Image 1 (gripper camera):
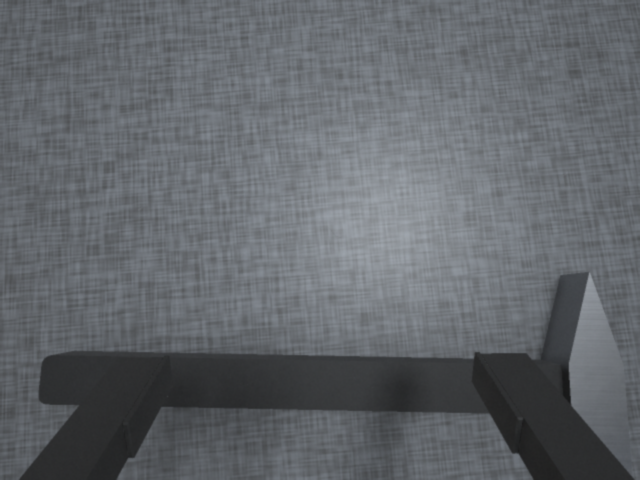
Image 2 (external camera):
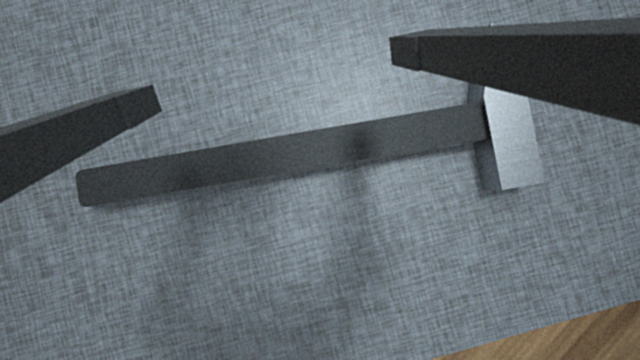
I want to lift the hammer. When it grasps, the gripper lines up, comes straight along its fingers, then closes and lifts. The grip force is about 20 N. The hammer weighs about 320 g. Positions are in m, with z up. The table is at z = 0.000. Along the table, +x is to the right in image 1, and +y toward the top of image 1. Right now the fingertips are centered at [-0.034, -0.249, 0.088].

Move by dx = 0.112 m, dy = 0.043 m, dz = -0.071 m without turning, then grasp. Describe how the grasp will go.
The fingers miss it, and close on air.

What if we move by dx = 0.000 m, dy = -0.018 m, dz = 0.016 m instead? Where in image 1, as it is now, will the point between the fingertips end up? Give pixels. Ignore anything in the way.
[322, 461]

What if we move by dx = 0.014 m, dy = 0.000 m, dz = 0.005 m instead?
[378, 371]

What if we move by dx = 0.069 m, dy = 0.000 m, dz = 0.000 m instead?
[584, 368]

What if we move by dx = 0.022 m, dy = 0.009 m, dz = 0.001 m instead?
[404, 335]
